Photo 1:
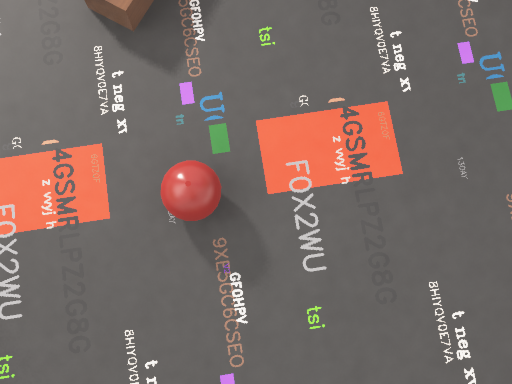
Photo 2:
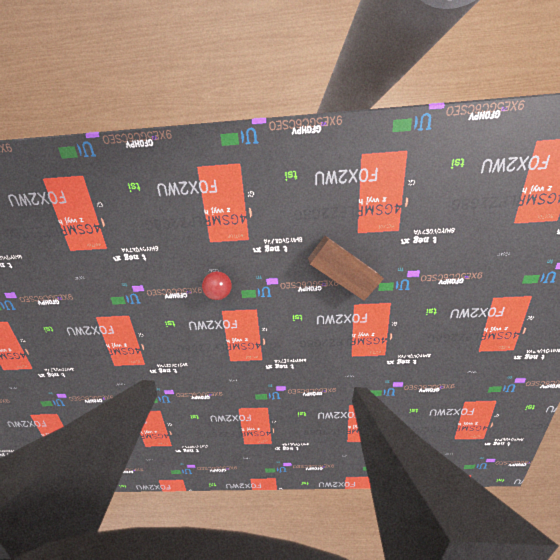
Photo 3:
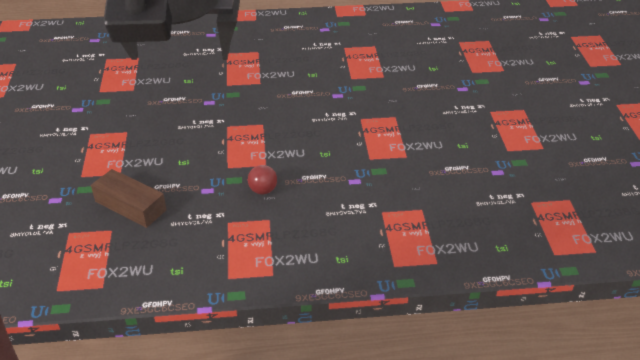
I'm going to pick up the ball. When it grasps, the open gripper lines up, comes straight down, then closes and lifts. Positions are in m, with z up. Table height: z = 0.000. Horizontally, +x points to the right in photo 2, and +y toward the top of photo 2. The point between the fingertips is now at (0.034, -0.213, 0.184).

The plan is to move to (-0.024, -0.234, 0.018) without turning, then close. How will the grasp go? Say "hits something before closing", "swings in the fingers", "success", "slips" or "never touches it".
success

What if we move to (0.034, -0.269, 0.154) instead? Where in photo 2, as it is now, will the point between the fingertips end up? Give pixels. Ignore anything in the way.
(264, 424)

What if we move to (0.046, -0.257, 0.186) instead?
(284, 474)

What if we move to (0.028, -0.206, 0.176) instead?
(240, 361)

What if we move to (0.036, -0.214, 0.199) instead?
(252, 429)
